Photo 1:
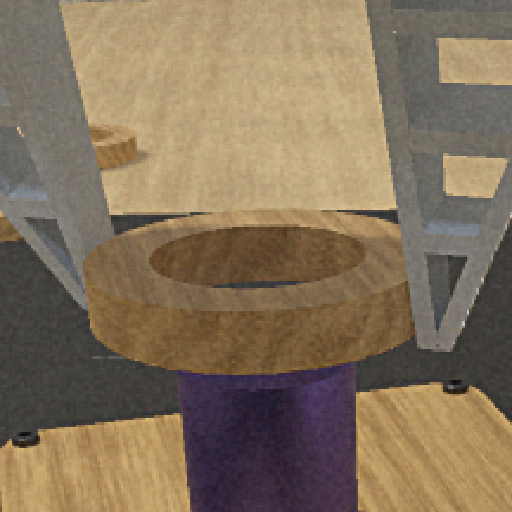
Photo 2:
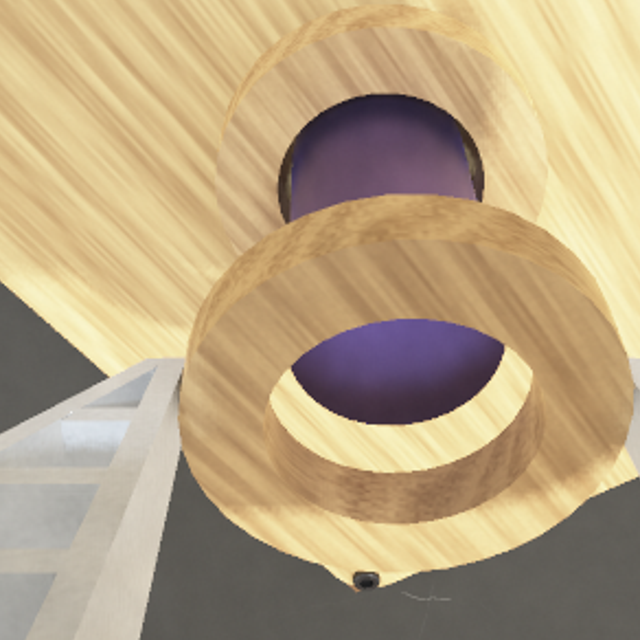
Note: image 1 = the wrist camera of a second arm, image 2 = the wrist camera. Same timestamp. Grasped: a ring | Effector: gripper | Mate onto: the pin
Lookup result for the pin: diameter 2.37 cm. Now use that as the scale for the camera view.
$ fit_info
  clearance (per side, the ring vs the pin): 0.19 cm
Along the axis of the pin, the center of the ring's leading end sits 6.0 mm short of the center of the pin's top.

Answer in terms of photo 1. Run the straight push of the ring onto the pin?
Yes. It's lined up and straight, so push it straight on.
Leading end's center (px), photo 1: [261, 313]
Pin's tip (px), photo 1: [265, 355]
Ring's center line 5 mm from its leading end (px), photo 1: [259, 274]
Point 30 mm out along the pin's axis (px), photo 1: [250, 116]
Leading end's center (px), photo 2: [399, 380]
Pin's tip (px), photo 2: [395, 346]
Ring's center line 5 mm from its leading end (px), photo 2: [402, 413]
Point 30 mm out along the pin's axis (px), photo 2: [417, 568]
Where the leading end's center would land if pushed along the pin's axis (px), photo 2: [395, 343]
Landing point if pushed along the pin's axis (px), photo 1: [264, 356]
